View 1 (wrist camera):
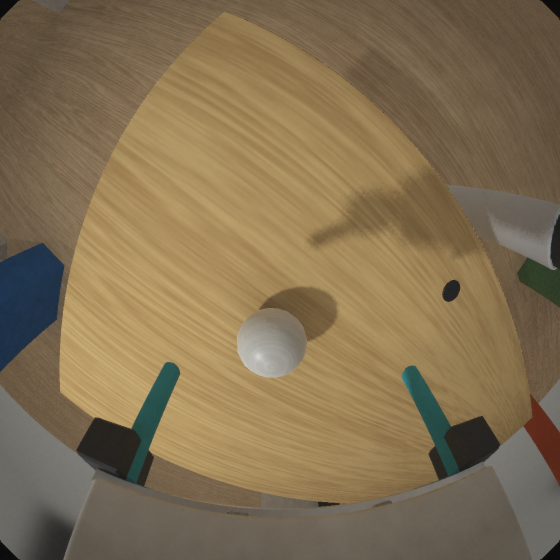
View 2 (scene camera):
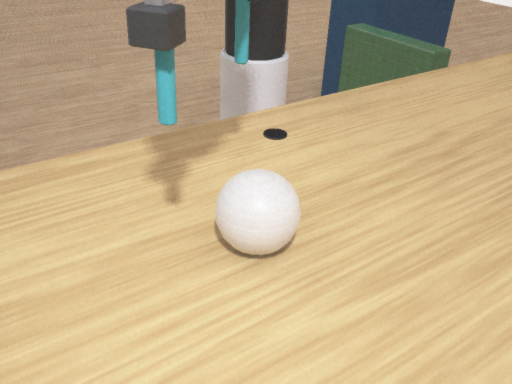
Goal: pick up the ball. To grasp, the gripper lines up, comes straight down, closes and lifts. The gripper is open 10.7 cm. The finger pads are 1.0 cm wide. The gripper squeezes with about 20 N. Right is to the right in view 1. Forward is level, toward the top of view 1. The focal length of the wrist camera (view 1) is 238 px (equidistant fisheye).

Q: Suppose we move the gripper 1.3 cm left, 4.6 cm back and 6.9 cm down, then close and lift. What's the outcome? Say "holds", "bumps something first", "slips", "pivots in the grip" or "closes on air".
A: holds

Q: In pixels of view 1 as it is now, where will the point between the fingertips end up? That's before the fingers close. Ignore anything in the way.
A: (271, 354)

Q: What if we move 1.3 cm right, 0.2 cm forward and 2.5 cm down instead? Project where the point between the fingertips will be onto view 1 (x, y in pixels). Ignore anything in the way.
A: (316, 340)

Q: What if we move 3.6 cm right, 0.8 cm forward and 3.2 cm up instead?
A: (401, 415)

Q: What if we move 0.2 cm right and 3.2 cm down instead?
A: (296, 336)

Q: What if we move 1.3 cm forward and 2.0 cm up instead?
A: (299, 391)
